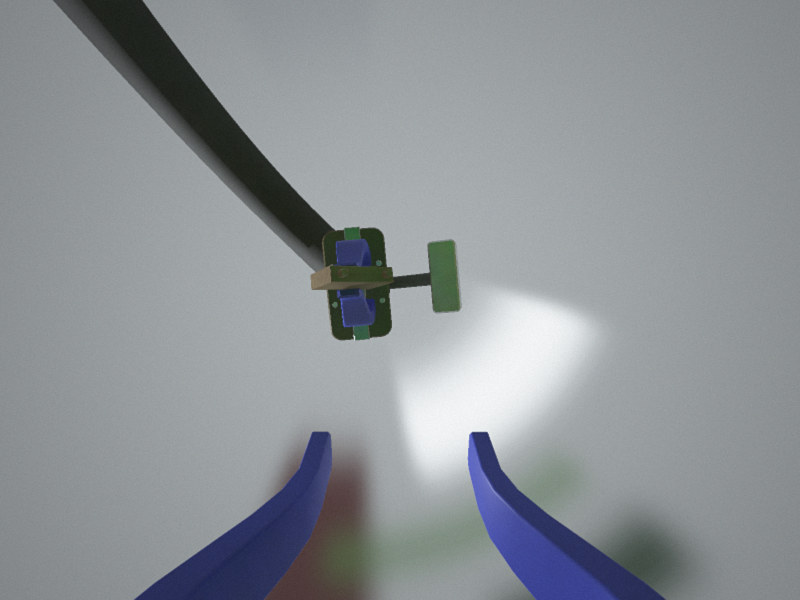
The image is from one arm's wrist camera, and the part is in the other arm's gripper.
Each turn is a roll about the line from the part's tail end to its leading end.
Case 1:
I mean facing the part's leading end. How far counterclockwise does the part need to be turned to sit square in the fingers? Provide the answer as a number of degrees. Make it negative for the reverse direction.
4

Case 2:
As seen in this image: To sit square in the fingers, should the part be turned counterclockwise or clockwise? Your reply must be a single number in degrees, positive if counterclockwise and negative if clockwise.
4

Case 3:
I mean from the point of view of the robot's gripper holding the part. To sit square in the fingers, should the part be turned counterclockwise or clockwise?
clockwise
